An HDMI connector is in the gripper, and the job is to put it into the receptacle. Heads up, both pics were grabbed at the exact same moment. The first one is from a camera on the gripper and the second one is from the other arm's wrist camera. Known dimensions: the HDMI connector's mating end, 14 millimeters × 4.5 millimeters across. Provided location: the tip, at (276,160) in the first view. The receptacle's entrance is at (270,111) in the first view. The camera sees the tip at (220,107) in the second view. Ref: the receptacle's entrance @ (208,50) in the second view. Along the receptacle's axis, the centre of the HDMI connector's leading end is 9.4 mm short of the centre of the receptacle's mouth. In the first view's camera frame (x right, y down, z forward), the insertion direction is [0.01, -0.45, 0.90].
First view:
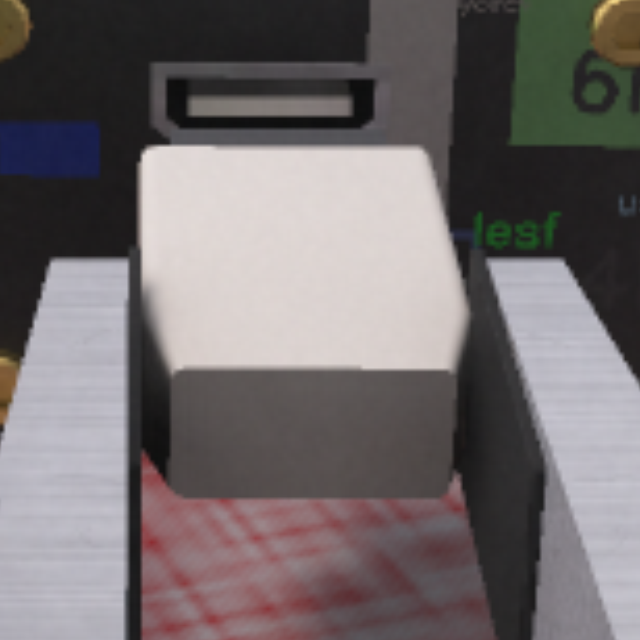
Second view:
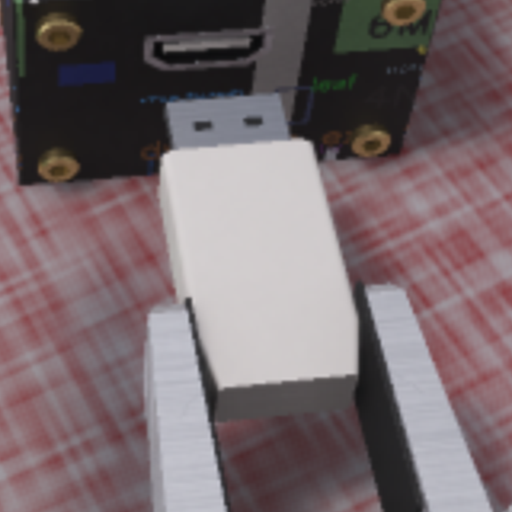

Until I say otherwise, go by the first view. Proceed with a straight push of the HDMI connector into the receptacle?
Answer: Yes. It's lined up and straight, so slide it straight in.
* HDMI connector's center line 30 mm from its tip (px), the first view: (301,355)
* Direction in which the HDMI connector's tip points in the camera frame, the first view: [0.01, -0.44, 0.90]
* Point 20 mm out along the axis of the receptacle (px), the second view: (235,177)
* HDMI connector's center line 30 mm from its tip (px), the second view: (267,319)
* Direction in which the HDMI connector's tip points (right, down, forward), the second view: [-0.12, -0.73, 0.67]
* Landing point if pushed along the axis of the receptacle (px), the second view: (208,49)
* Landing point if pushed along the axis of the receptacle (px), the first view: (271,110)
